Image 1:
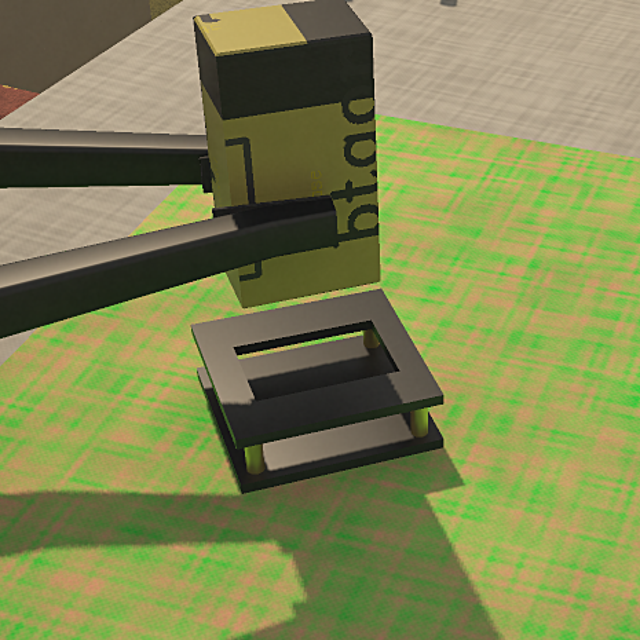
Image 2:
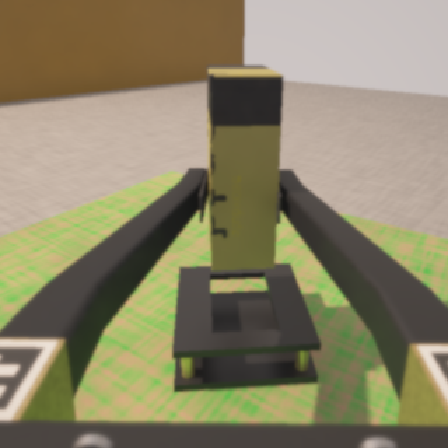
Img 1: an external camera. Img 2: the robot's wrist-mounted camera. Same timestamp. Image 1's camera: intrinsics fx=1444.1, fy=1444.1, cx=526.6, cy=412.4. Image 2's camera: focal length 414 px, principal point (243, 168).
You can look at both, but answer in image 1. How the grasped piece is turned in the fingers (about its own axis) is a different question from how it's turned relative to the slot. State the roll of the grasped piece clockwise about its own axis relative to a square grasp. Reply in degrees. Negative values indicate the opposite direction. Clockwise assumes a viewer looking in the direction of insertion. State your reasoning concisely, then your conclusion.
Across its leading end, its midline runs from (233, 286) to (365, 261)
Square in the fingers, that would run from (232, 282) to (367, 265)
So it's rolled about 6° counterclockwise
Final answer: -6
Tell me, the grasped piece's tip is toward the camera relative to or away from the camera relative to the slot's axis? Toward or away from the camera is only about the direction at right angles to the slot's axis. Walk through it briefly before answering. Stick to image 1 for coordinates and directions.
Image 1: leading end at (300, 273), slot at (315, 359)
Image 2: leading end at (238, 245), slot at (241, 299)
Let g be the gap along the axis, d the offset away from image 1's camera, and s the offset to the right in image 1
s ≈ -2.6 mm
In image 1 it looks 23.8 mm out along the axis: 0.81 g + 0.59 d = 23.8
In image 2 it looks -1.7 mm across the axis (right is positive): -0.99 d + 0.12 s = -1.7
Solving: g = 28.4 mm, d = 1.4 mm
Final answer: away
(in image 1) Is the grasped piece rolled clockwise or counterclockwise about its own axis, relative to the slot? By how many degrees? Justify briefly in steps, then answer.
Across its leading end, its midline runs from (233, 286) to (365, 261)
Matched to the slot, that would run from (233, 285) to (365, 261)
So it's rolled about 1° counterclockwise
Final answer: 1 degree counterclockwise
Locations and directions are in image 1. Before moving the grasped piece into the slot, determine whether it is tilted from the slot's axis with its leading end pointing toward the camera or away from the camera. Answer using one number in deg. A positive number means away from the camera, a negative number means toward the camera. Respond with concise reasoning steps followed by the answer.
If it were straight, the grasped piece would be seen about 57° from end-on
It's seen about 57° from end-on
Its back end leans 57 - 57 = 0°
Final answer: 0
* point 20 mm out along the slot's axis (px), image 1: (311, 301)
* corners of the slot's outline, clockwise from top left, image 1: (233, 347), (371, 320), (399, 371), (256, 401)
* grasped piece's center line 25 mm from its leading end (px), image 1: (294, 194)
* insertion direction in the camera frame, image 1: [-0.03, 0.78, 0.62]
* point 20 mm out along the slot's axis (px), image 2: (242, 259)
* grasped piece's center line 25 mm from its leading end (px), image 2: (239, 189)
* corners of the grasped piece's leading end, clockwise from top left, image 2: (209, 226), (258, 224), (273, 268), (213, 270)
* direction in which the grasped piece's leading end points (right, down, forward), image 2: [-0.02, 0.95, 0.31]
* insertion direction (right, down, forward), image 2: [-0.02, 0.95, 0.31]
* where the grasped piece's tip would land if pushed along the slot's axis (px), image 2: (237, 302)
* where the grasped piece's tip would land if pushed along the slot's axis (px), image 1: (306, 356)
